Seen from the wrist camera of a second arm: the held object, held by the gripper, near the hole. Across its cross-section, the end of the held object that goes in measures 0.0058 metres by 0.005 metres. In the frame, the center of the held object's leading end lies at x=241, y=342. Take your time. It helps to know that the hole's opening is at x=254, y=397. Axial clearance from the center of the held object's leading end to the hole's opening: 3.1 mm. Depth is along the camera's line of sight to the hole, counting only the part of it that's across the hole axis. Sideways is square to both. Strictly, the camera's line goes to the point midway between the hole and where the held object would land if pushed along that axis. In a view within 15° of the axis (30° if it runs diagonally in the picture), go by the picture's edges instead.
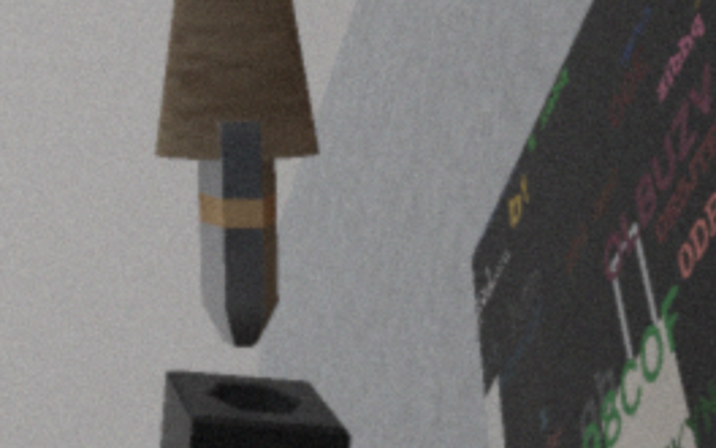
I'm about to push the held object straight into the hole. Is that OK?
Not yet. Swing the held object's rear end 5° to the right, pivoting on its tip. Turn it 4° anticlockwise, as seen from its rear end. Shift the held object 0.001 m to the right and 0.003 m toward the viewer. Then slide it straight in.

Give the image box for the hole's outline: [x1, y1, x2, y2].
[210, 382, 298, 413]

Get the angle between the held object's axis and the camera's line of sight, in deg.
72°

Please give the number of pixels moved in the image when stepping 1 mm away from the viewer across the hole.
4.4

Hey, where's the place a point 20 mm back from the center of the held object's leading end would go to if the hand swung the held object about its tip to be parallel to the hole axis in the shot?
x=261, y=92

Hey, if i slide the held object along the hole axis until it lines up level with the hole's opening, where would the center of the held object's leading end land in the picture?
x=238, y=380

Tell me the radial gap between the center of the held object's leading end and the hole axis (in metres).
0.004 m
